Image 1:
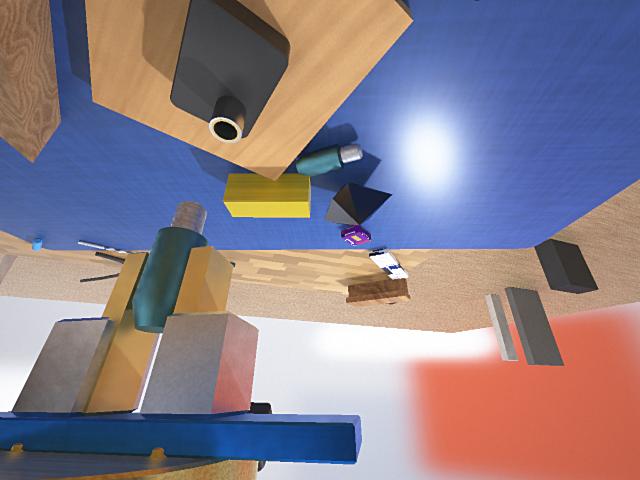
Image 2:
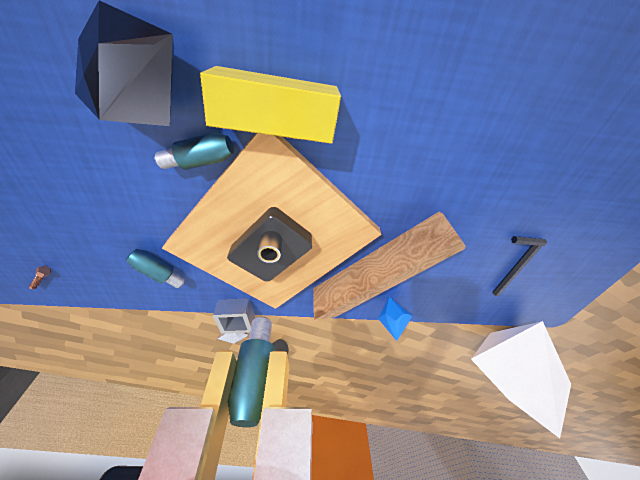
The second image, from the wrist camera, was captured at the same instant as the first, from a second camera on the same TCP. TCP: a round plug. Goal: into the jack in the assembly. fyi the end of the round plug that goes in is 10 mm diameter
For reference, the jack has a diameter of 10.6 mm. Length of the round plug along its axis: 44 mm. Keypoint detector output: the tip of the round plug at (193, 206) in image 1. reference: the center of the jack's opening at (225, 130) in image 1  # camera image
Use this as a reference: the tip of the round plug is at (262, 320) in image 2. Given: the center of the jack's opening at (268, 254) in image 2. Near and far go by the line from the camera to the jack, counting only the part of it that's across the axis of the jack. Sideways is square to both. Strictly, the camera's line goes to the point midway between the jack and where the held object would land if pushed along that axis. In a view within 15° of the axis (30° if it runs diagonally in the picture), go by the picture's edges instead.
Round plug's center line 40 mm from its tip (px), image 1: (160, 315)
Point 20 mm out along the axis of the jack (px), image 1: (216, 163)
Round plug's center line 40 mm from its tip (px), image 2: (246, 411)
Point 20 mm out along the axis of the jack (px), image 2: (264, 278)
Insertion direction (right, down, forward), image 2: [-0.03, -0.63, 0.77]
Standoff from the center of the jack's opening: 44.8 mm
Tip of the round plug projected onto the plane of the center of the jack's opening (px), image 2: (272, 259)
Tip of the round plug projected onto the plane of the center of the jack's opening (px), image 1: (217, 123)

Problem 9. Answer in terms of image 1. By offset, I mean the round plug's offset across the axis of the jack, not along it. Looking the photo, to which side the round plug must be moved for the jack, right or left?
Right

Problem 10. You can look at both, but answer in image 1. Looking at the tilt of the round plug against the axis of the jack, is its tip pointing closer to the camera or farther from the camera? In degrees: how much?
Farther, 3°

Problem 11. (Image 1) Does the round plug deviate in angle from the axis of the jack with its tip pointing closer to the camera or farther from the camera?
Farther

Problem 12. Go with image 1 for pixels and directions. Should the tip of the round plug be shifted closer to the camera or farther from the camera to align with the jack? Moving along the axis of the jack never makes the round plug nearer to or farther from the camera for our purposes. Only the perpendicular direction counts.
Farther

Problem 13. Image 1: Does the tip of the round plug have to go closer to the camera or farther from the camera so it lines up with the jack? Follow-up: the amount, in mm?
Farther, 2.1 mm

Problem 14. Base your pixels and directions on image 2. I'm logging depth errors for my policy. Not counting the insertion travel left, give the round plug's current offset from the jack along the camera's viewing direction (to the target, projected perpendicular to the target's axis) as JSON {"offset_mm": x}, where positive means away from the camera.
{"offset_mm": 3.7}

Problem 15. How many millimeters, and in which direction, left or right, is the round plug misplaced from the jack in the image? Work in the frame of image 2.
2.6 mm, right
